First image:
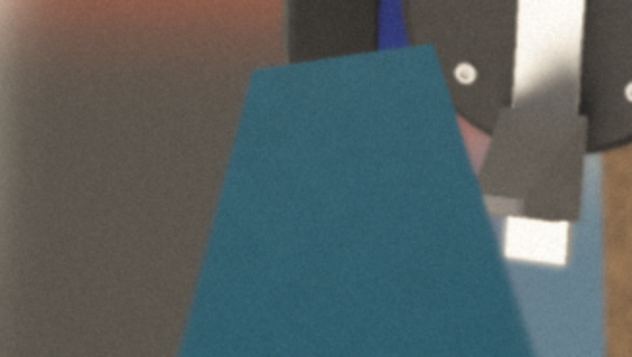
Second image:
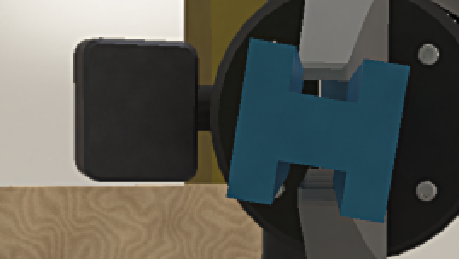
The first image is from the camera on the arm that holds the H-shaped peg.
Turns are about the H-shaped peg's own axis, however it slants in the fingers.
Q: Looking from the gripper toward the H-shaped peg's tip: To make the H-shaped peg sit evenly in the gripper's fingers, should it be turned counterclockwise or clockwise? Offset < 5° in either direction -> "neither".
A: clockwise
